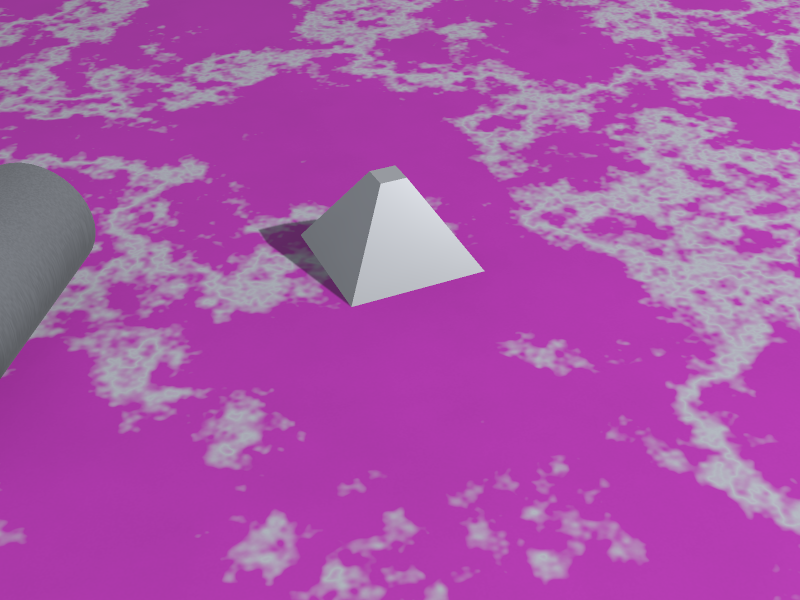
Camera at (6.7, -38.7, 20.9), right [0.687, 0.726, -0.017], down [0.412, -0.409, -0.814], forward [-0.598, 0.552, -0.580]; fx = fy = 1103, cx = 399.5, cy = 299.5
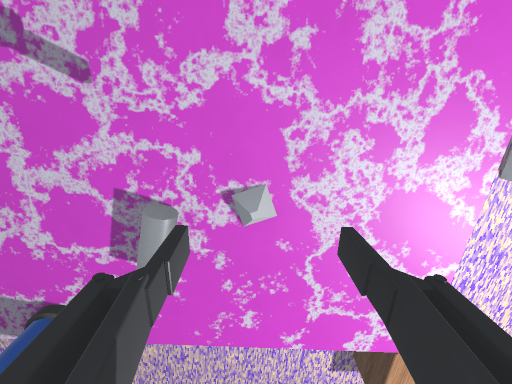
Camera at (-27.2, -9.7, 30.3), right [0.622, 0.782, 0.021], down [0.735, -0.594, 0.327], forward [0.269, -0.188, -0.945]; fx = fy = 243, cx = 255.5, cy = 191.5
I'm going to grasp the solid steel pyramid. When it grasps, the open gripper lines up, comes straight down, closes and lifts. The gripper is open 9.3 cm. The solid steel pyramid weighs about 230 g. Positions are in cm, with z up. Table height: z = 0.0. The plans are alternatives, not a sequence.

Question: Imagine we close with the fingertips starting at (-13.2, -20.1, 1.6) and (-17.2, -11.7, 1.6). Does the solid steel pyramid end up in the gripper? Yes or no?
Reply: No

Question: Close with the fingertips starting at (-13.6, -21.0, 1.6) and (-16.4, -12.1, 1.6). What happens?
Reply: It slips out of the fingers as they lift.
